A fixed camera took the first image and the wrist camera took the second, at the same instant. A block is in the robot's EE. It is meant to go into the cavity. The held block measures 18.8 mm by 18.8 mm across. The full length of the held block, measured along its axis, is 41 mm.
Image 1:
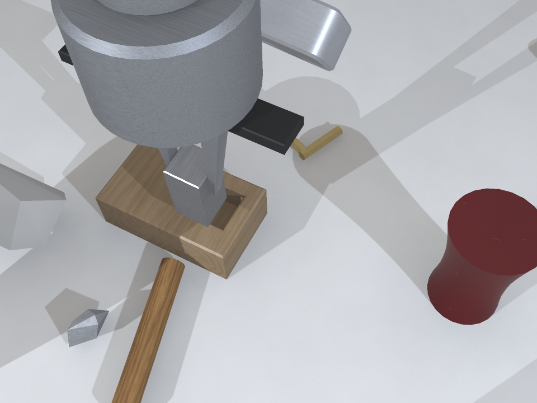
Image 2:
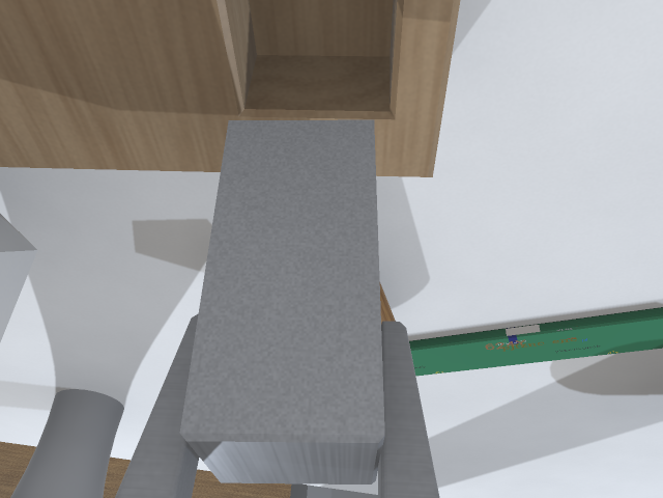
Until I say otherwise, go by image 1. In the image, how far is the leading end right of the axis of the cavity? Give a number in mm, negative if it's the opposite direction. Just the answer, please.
-7.0
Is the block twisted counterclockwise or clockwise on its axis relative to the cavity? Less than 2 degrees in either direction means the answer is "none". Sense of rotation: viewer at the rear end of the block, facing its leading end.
none
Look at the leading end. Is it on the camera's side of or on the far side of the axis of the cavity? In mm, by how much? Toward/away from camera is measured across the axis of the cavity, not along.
7.7 mm to the camera's side
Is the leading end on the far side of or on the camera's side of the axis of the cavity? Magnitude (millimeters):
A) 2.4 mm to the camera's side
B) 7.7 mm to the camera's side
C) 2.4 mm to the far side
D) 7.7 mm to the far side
B
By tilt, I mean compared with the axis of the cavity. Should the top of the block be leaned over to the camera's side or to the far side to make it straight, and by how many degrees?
To the far side, 5 degrees.
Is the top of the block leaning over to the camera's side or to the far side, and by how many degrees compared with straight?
To the camera's side, 5 degrees.
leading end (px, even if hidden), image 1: (201, 205)
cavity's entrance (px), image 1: (215, 203)
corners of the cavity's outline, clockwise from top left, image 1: (207, 179), (244, 195), (222, 228), (185, 211)
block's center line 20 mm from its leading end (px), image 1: (197, 186)
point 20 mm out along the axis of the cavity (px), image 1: (211, 182)
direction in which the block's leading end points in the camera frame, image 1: [0.02, 0.46, 0.89]
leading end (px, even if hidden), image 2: (305, 165)
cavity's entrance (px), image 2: (312, 48)
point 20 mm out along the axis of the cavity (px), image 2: (299, 145)
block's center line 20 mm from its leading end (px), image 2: (299, 287)
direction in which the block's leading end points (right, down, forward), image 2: [0.02, -0.84, 0.55]
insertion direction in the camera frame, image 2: [0.06, -0.79, 0.60]
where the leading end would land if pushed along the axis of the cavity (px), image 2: (312, 107)
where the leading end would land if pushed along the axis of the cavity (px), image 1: (204, 218)
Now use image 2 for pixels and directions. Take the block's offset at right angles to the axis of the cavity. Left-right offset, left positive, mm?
-1.2 mm
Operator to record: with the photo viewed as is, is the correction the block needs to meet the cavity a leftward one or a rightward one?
Leftward
